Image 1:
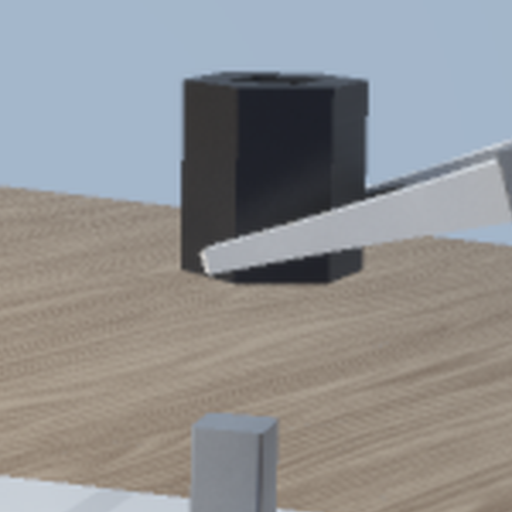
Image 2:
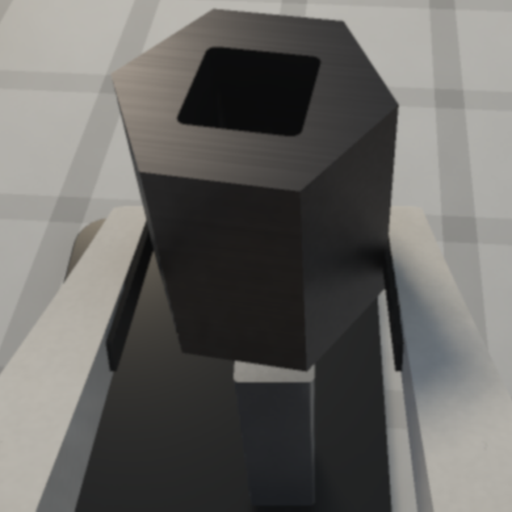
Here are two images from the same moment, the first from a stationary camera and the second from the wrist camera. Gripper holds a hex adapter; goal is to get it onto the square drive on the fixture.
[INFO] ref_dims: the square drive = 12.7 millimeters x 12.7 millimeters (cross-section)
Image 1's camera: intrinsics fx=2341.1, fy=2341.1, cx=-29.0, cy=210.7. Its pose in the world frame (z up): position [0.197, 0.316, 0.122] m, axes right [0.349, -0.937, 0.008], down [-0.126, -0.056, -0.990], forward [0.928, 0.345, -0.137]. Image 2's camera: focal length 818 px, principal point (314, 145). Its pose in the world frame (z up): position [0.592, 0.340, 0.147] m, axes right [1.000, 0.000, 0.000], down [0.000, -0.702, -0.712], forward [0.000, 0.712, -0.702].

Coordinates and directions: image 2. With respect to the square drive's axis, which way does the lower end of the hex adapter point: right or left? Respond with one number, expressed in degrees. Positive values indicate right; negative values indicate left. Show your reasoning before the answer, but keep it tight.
Lower end at (267, 274)
30 mm back along its center line: (253, 107)
If it were straight, that would be at (256, 108)
The difference has a component of 3.6 px left
At about 9.25 px/mm, that's 3.6 / 9.25 = 0.4 mm
Its top leans asin(0.4 / 30) = 1° that way, so its lower end points right
Final answer: 1
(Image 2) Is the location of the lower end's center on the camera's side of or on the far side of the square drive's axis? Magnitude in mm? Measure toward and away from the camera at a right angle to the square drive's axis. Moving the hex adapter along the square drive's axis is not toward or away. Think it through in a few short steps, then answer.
Image 2: lower end at (267, 274), square drive at (275, 346)
Image 1: lower end at (271, 270), square drive at (235, 422)
Let g be the gap along the axis, d the offset away from image 2's camera, and s the offset to the right in image 2
s ≈ -0.4 mm
In image 2 it looks 9.4 mm out along the axis: 0.53 g + 0.85 d = 9.4
In image 1 it looks 26.1 mm out along the axis: 0.97 g + 0.03 d + 0.22 s = 26.1
Solving: g = 27.2 mm, d = -5.9 mm
Final answer: camera's side, 5.9 mm
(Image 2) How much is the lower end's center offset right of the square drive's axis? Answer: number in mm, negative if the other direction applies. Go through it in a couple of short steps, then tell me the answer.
Lower end at (267, 274), square drive at (275, 346)
Gap along the axis ≈ 27.0 mm
Pushed straight on, it lands at (274, 378)
Its miss has a component of 2.4 px left
Scale that way ≈ 6.27 px/mm
Offset = 2.4 / 6.27 = 0.4 mm
Final answer: -0.4
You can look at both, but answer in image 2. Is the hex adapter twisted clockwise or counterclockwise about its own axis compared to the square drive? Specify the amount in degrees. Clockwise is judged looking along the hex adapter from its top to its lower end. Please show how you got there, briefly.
Across its lower end, its midline runs from (162, 260) to (376, 289)
Matched to the square drive, that would run from (158, 275) to (377, 273)
So it's rolled about 10° clockwise
Final answer: clockwise, 10°
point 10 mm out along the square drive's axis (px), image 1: (236, 365)
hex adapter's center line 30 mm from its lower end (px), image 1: (275, 95)
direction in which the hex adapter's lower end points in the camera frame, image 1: [0.00, 0.99, 0.15]
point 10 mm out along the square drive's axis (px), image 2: (272, 311)
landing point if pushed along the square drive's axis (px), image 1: (267, 425)
